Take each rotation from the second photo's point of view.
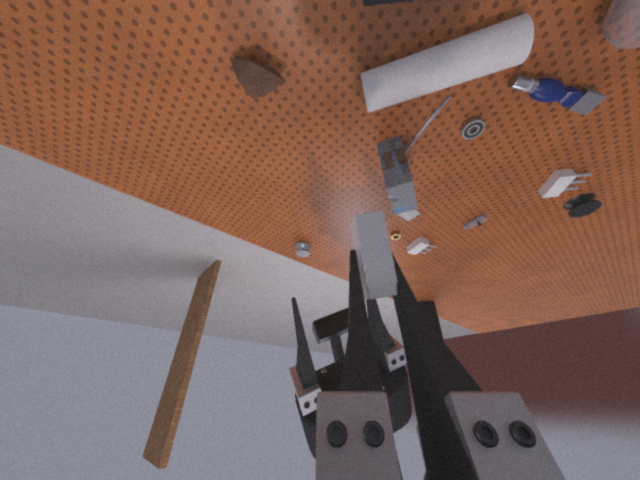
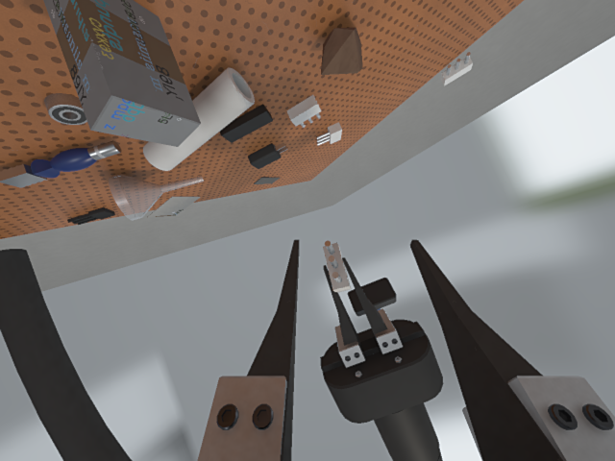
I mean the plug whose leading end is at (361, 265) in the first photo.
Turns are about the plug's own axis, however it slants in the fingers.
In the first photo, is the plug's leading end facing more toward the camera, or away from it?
away
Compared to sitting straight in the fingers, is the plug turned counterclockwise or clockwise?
clockwise
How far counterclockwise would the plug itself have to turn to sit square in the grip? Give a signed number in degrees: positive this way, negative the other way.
+8
